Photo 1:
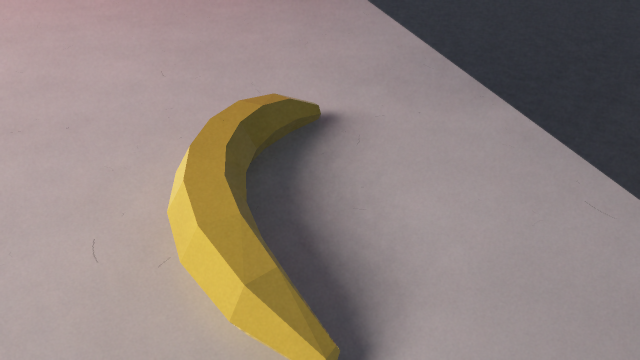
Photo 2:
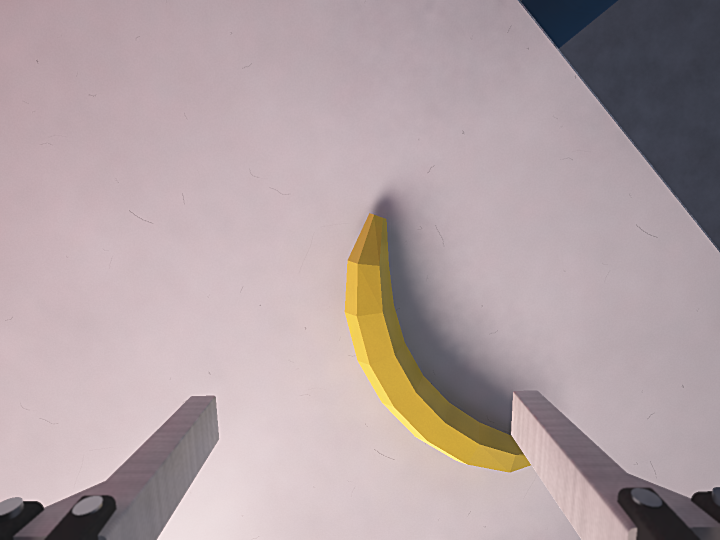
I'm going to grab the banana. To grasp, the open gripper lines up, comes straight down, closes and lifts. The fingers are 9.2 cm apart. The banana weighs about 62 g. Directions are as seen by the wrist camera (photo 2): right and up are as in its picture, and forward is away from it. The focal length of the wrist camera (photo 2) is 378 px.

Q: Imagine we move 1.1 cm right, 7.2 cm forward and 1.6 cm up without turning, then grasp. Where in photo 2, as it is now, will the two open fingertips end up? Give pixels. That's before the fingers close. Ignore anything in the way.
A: (293, 331) and (476, 328)

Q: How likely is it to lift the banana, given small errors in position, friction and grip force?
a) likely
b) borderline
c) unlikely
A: b

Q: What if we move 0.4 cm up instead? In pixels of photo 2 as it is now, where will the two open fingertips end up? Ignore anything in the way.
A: (217, 406) and (512, 401)

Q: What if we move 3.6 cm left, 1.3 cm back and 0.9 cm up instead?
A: (71, 403) and (402, 398)

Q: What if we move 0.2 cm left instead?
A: (209, 418) and (504, 413)
